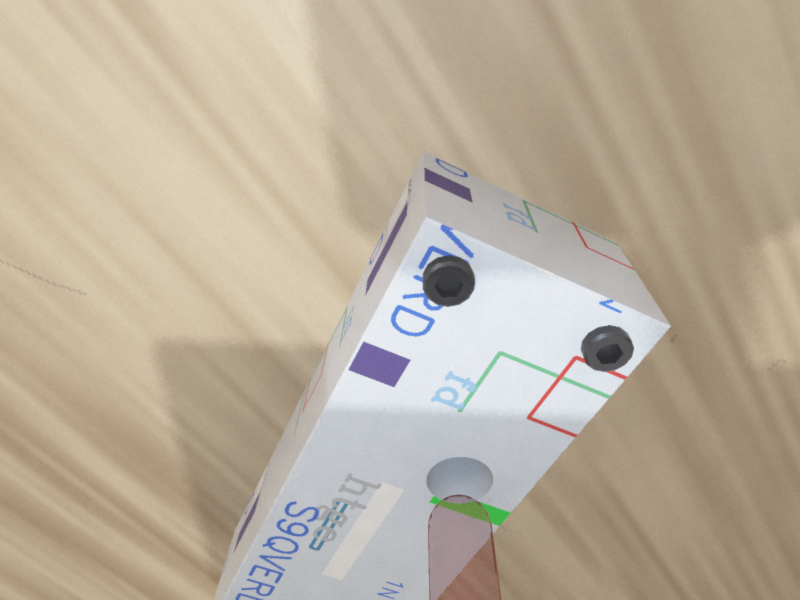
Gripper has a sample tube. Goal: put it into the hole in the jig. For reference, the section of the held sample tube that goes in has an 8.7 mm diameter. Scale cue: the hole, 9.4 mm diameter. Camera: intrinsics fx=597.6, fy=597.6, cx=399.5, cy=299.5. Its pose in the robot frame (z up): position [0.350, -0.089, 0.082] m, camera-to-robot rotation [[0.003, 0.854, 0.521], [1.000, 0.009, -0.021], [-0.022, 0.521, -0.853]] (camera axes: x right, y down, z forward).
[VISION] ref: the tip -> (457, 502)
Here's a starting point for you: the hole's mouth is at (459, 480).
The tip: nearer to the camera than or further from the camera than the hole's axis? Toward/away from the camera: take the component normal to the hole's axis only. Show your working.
Tip at (457, 502), hole at (459, 480)
Gap along the axis ≈ 1.5 mm
Pushed straight in, it lands at (457, 494)
Its miss has a component of 13.3 px further from the camera
Scale that way ≈ 4.86 px/mm
Offset = 13.3 / 4.86 = 2.7 mm
Answer: further
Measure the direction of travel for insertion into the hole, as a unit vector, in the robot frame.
[0.00, 0.00, -1.00]
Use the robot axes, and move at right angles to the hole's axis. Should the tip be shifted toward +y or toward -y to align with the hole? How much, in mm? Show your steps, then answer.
Move to the right ≈ 0.5 mm, along [-0.10, 0.99, 0.00]
Move further from the camera ≈ -2.7 mm, along [0.99, 0.10, 0.00]
y: 0.5 × 0.99 + -2.7 × 0.1 = 0.2 mm
Answer: 0.2 mm +y
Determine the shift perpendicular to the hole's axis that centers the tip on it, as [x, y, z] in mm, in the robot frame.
[-2.8, 0.2, 0.0]
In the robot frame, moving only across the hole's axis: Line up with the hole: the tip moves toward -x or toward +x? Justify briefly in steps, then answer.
Move to the right ≈ 0.5 mm, along [-0.10, 0.99, 0.00]
Move further from the camera ≈ -2.7 mm, along [0.99, 0.10, 0.00]
x: 0.5 × -0.1 + -2.7 × 0.99 = -2.7 mm
Answer: -x
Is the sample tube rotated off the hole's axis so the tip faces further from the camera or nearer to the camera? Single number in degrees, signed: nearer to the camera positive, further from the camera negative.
0
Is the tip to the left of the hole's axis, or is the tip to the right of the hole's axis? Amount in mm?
0.5 mm left
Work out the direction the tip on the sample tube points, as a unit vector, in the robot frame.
[0.00, 0.00, -1.00]
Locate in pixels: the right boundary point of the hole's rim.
(493, 478)
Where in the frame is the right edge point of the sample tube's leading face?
(471, 502)
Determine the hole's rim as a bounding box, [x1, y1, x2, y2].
[426, 456, 493, 503]
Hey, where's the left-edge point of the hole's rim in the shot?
(426, 482)
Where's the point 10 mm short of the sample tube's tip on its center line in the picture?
(462, 566)
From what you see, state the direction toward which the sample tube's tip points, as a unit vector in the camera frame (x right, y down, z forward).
[0.02, -0.52, 0.85]
